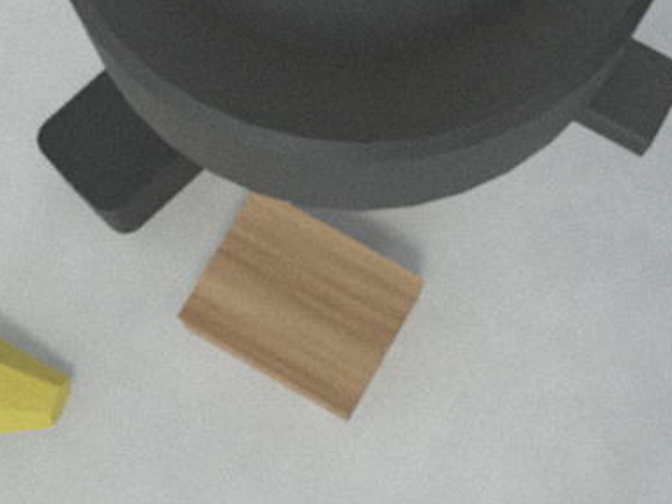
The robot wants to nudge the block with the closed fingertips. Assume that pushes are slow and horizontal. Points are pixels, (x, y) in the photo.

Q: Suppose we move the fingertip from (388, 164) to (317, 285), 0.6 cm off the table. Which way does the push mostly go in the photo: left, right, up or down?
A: down

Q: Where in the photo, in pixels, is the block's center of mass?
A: (302, 306)

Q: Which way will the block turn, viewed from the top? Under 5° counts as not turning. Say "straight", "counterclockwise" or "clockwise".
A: straight
